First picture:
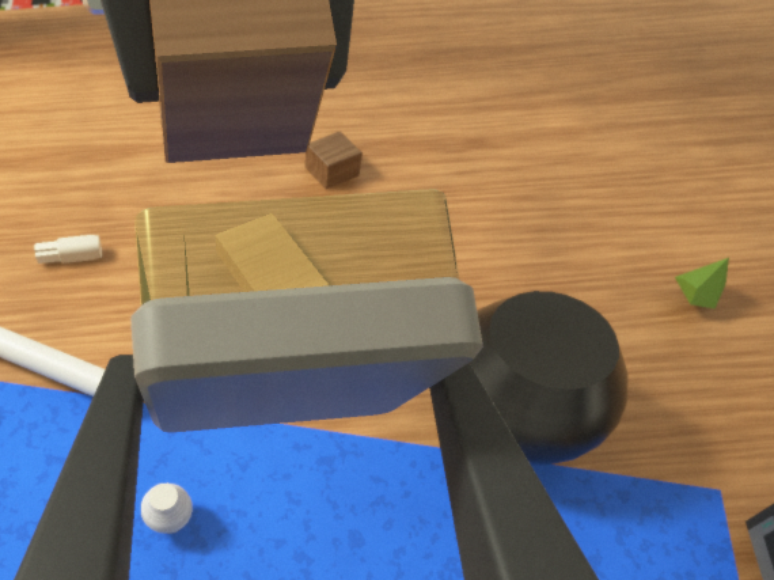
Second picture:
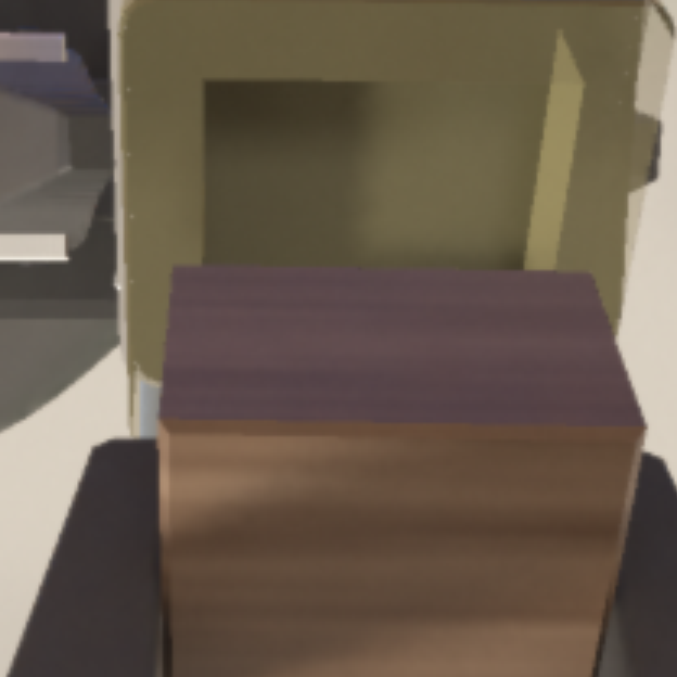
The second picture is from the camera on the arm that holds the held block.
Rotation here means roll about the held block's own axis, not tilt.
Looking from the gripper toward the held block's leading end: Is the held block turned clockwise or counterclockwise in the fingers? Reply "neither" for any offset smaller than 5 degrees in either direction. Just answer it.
neither
